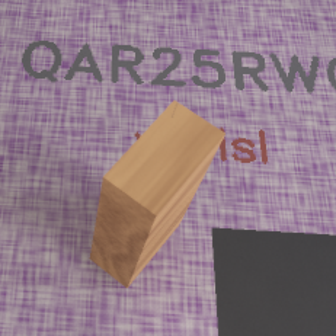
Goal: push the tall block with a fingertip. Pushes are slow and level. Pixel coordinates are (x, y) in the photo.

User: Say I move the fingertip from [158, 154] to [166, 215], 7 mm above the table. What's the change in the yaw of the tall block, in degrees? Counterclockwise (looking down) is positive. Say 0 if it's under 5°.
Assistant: -18

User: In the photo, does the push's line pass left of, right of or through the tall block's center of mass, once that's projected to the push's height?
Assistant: Right of it

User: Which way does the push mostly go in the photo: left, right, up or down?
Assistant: down
